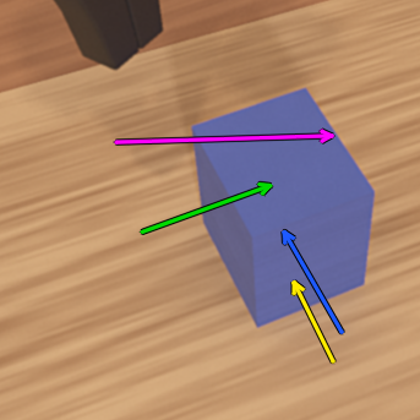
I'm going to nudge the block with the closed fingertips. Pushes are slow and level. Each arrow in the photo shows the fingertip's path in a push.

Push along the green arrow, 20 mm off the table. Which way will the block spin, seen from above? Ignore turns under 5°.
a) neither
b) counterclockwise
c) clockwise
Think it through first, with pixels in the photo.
The push goes from [142, 231] to [270, 185].
In the photo, it goes mostly right.
The center of mass is at [281, 208]. Projected to the push's height, it's at [281, 220].
The push's line passes above the center of mass.
Pushing right, above the center of mass, turns it clockwise.
Answer: c
